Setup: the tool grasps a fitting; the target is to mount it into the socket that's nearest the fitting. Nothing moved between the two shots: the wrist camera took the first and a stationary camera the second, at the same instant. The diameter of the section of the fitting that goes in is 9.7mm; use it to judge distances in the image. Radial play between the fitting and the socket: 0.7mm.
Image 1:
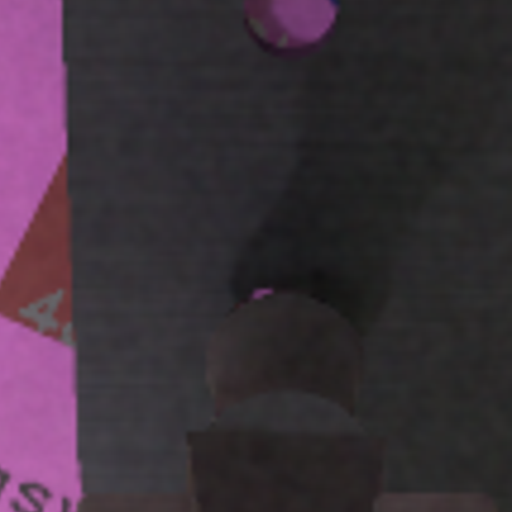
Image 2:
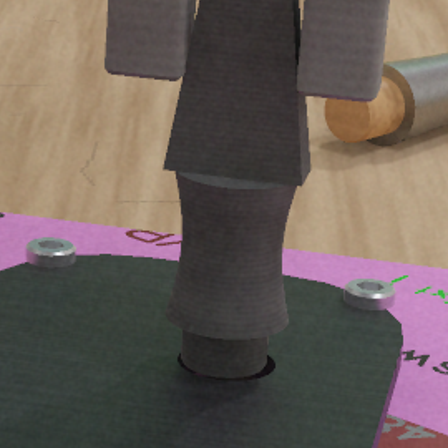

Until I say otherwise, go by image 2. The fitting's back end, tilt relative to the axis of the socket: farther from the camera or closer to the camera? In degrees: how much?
0°
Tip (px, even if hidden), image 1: (285,337)
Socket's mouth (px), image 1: (282,342)
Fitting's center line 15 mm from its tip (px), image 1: (285,421)
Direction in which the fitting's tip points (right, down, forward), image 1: [0.00, -0.41, 0.91]
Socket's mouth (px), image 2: (226,361)
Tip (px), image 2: (223,361)
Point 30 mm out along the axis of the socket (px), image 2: (246,102)
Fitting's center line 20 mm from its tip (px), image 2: (235,191)
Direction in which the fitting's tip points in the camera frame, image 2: [-0.07, 0.93, 0.37]
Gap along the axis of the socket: 0.2 mm
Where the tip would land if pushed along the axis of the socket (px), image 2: (223,363)
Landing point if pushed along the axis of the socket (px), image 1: (285,337)
